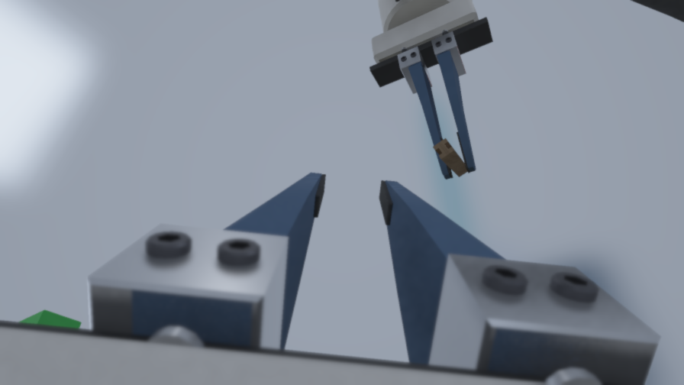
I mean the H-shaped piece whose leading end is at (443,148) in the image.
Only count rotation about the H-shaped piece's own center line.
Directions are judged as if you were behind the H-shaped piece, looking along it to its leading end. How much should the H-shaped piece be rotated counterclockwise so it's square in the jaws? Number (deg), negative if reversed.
17
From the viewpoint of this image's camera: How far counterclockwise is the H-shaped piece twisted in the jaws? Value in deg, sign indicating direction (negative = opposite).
17
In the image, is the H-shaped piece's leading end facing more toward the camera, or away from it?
Toward
